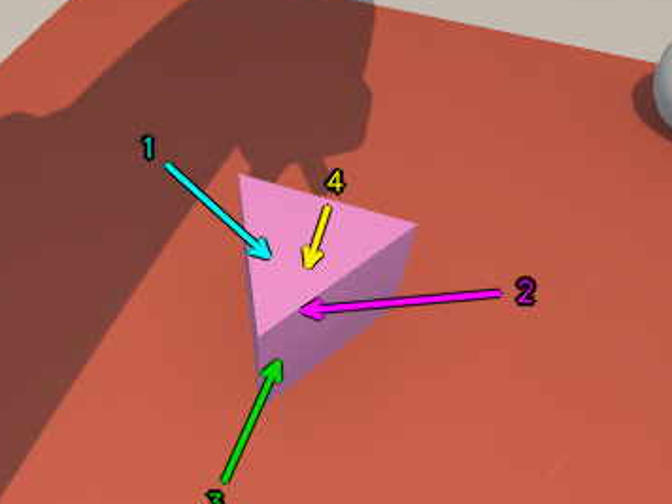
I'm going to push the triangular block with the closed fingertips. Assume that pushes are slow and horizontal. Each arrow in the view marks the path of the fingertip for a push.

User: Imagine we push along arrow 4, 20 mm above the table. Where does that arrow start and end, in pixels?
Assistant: From [327, 208] to [308, 265]

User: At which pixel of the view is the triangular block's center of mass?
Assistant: [302, 284]

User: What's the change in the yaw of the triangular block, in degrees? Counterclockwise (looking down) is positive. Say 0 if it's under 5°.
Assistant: 0
